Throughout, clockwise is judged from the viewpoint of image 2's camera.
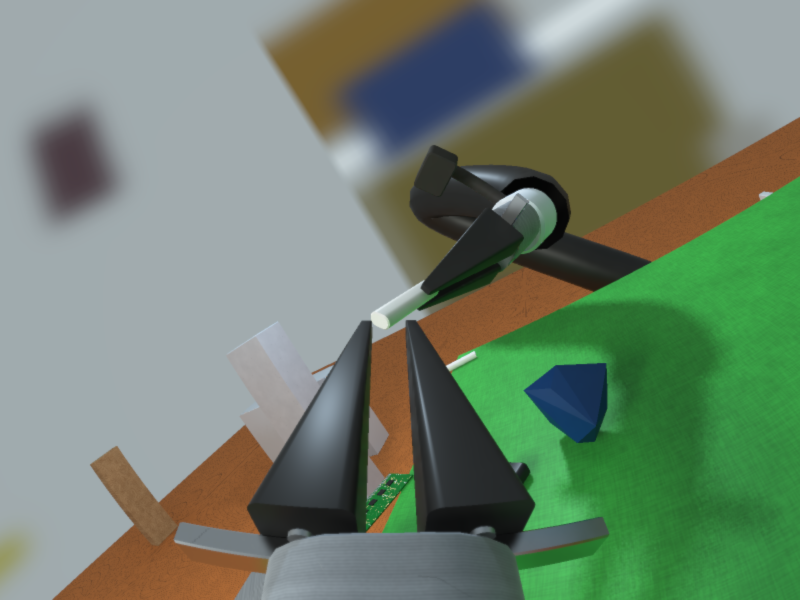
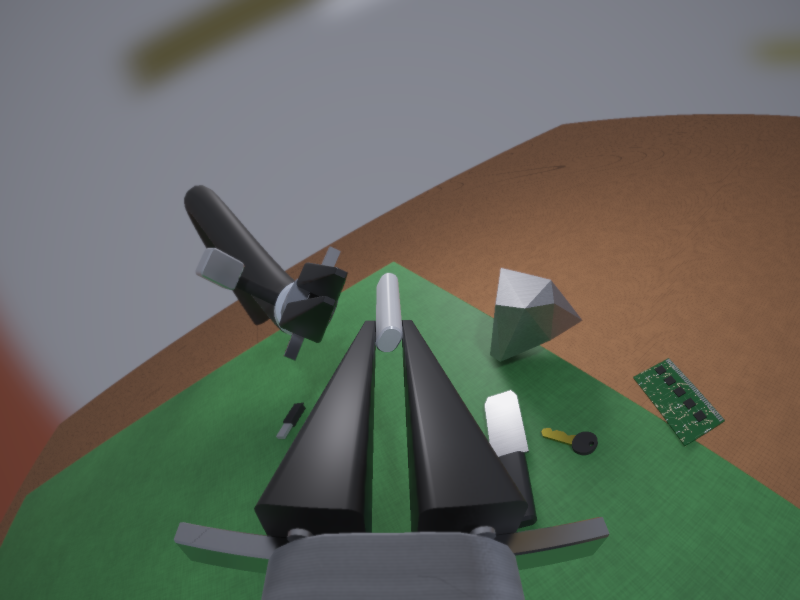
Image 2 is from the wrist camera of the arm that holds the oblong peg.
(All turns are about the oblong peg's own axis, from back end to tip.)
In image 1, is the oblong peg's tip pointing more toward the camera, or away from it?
toward

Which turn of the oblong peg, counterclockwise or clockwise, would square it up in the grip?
counterclockwise

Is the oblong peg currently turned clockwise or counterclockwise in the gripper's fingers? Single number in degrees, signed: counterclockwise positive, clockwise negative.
-26
